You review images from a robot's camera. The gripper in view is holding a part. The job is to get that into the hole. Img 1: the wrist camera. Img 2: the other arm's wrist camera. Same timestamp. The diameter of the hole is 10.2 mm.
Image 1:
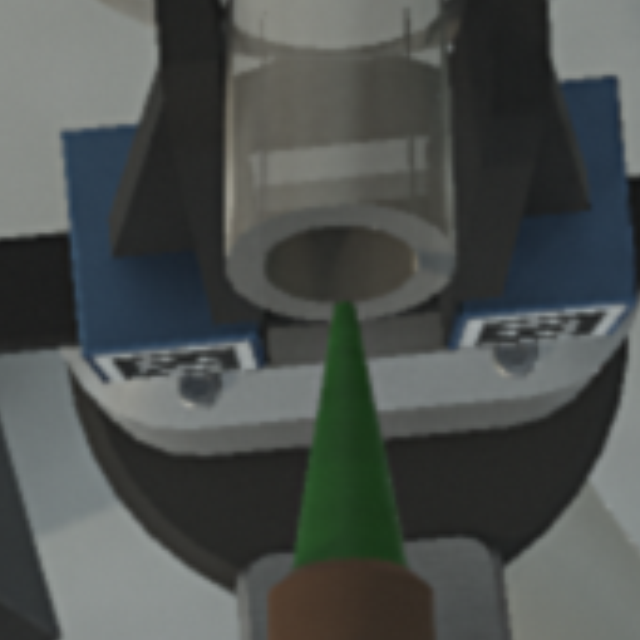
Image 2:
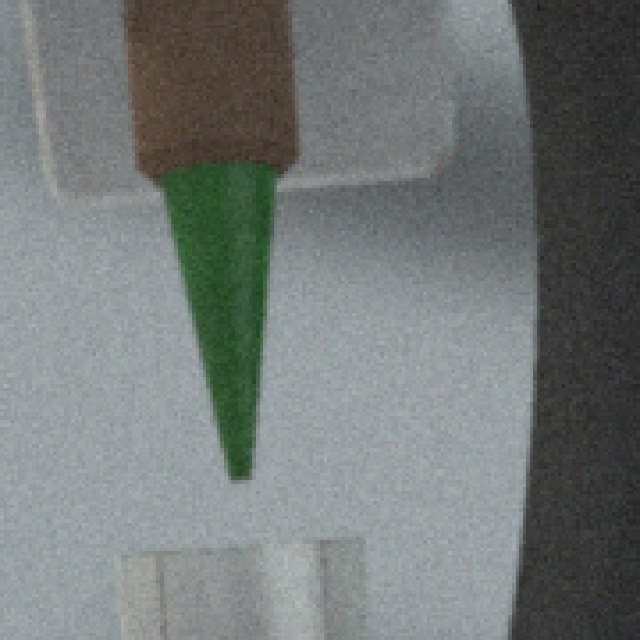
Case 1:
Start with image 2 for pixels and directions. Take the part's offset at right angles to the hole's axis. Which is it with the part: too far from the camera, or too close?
Too far from the camera, 2.2 mm.
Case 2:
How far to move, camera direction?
2.2 mm toward the camera.
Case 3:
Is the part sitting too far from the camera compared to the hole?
Yes
